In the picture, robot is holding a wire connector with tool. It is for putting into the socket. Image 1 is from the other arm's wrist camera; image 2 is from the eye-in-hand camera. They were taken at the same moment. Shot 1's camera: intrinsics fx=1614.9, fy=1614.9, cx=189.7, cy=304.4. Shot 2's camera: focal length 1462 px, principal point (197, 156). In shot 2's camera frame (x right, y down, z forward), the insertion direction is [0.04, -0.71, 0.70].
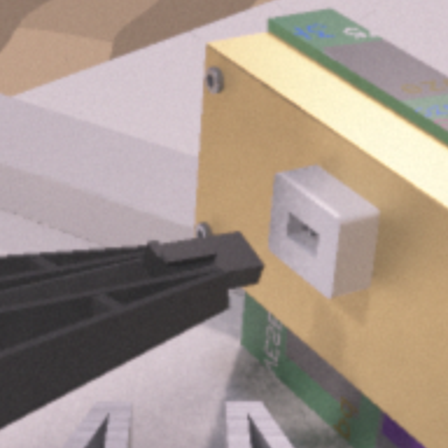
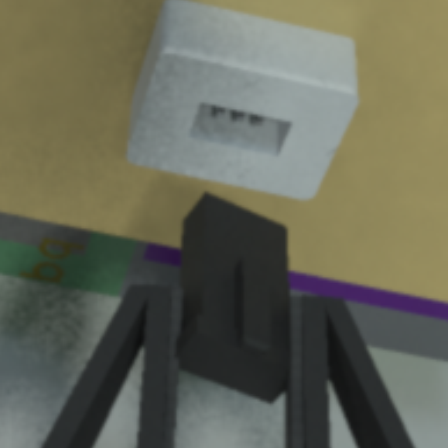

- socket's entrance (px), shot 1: (302, 235)
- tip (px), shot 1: (250, 257)
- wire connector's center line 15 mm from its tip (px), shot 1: (175, 270)
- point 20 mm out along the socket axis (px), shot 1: (204, 258)
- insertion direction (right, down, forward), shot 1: [0.86, -0.22, 0.46]
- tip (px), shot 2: (234, 221)
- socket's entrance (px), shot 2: (239, 129)
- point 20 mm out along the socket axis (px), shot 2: (236, 284)
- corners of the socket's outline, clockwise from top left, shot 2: (200, 102), (292, 122), (277, 156), (187, 137)
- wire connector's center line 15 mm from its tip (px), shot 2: (235, 340)
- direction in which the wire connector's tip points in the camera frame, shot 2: [0.02, -0.66, 0.75]
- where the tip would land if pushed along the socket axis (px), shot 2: (236, 142)
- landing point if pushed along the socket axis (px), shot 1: (302, 244)
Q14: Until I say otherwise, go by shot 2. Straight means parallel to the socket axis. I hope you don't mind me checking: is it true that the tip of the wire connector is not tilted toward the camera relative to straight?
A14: Yes
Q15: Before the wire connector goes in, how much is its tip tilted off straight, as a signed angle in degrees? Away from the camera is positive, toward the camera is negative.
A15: +4°
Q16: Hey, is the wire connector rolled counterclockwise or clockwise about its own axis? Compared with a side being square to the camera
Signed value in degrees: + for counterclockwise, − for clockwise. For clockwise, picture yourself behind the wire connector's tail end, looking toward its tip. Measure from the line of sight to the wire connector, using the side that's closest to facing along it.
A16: -31
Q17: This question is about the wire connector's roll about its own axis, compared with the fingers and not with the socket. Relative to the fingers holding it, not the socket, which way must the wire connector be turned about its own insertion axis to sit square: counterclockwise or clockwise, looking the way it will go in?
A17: Counterclockwise
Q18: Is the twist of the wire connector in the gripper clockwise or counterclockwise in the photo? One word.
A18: clockwise
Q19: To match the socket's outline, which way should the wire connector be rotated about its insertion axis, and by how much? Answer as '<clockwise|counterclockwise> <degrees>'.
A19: counterclockwise 15
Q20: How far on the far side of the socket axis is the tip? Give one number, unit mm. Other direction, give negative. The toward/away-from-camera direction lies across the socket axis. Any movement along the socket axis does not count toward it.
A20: 2
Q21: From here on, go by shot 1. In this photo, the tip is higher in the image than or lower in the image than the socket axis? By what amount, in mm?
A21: lower, 2 mm
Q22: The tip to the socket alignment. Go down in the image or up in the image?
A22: up
